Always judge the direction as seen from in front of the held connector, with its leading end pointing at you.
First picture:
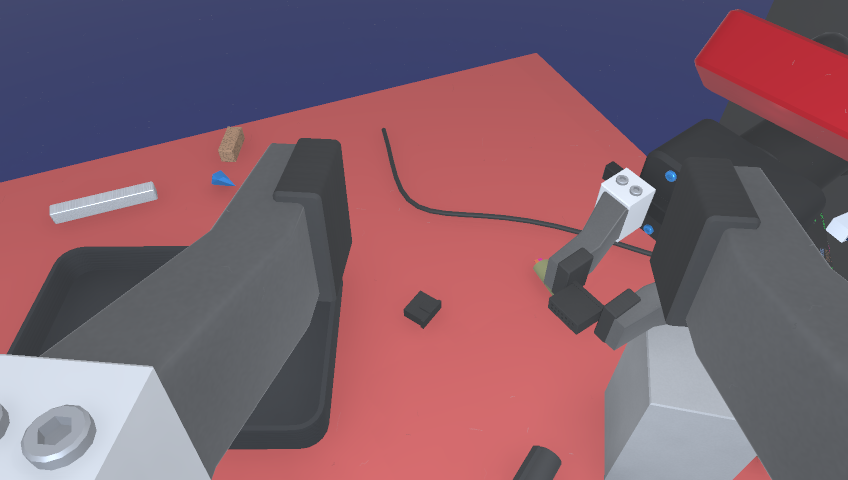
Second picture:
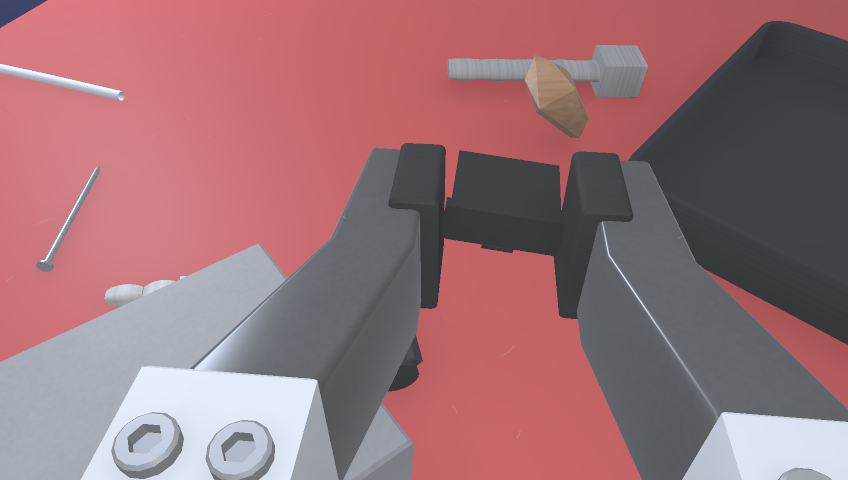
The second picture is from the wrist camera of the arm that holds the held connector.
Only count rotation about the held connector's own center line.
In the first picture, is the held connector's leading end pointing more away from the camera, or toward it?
Toward

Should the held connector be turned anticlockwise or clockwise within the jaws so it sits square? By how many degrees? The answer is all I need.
5.8° clockwise

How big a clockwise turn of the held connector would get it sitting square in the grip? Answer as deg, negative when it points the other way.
5.8

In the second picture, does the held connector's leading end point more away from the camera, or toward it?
Away
